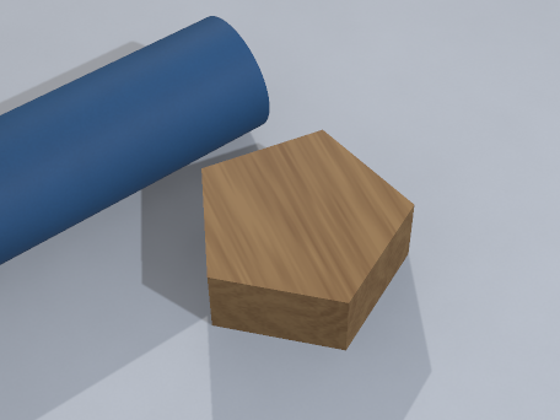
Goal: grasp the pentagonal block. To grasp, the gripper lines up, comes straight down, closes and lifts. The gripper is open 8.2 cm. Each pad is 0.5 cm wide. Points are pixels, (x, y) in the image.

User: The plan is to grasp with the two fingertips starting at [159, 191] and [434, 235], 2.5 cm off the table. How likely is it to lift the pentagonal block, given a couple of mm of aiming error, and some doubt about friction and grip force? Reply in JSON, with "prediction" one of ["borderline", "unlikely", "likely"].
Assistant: {"prediction": "borderline"}
